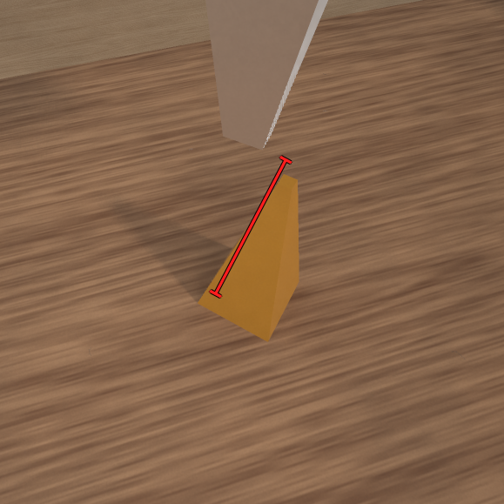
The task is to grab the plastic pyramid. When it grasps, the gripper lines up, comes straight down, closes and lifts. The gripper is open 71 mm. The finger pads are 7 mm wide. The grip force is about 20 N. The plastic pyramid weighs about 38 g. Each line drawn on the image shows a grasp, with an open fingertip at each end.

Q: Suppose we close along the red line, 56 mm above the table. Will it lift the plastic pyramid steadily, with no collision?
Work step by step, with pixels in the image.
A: Open fingertips: [215, 293] and [285, 159]
Way in: clear.
The fingers overlap it by 21 mm from their tips.
Width at the pads: 14 mm
Once gripped, the pads press on it about 10° from head-on.
Weight: about 38 g
Center of mass: [257, 268], 5 mm horizontally from the middle of where it's gripped
The pads can hold that.
Answer: Yes
